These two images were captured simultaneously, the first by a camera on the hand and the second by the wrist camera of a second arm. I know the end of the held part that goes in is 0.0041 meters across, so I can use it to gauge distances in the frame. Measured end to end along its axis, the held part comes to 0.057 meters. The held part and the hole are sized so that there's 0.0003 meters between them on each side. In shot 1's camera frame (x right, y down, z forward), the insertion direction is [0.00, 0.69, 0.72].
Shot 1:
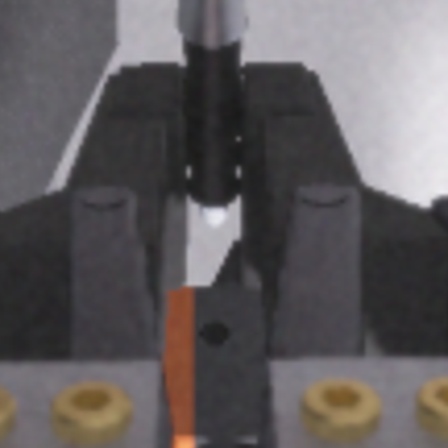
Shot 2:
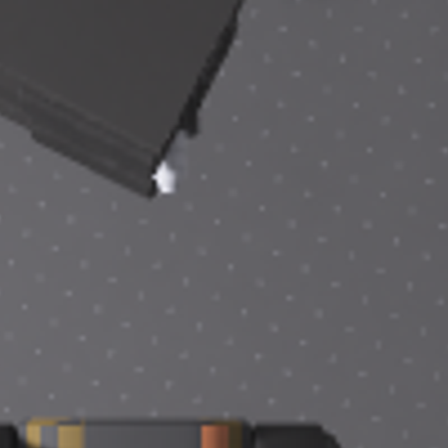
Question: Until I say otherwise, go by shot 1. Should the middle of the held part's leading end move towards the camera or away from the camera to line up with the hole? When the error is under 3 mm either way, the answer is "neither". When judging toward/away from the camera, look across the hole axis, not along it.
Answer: neither

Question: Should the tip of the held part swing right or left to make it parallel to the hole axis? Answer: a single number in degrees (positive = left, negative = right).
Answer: 0

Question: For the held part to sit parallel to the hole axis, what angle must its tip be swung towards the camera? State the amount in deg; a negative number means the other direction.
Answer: 0

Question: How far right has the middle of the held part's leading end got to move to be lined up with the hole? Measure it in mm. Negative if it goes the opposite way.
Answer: -0.1
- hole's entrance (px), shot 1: [214, 333]
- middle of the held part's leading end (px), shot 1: [214, 221]
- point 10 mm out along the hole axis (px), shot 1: [214, 297]
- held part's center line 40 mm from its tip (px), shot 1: [212, 17]
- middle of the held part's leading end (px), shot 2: [170, 193]
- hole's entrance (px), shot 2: [170, 419]
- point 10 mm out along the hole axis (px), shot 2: [170, 341]
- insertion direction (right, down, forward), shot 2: [0.00, 1.00, 0.05]
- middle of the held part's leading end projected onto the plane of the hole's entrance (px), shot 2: [169, 419]
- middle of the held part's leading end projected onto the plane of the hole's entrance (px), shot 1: [214, 333]
